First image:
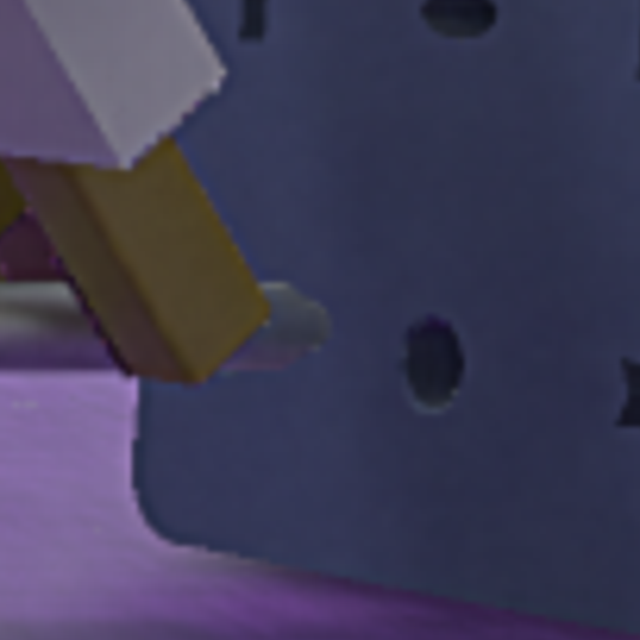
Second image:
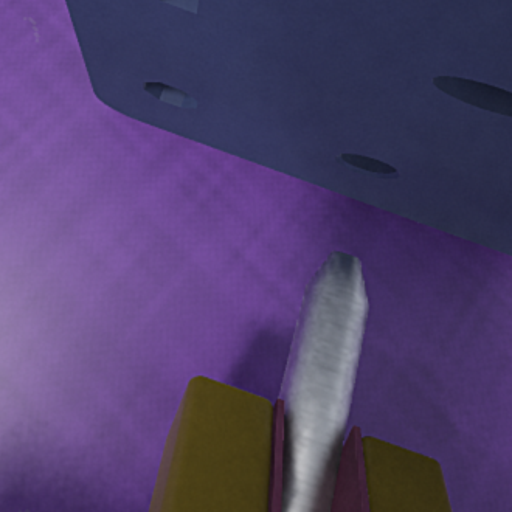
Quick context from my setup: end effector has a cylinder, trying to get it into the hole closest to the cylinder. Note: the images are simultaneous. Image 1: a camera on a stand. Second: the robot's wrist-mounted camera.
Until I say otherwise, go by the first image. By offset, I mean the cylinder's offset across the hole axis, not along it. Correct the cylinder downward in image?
Yes

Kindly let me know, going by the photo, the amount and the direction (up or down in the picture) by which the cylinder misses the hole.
Up, 4.0 mm

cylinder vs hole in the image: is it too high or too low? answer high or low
high

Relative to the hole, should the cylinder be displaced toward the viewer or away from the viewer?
Toward the viewer

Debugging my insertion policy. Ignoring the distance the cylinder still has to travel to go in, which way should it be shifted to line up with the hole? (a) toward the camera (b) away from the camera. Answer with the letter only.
a
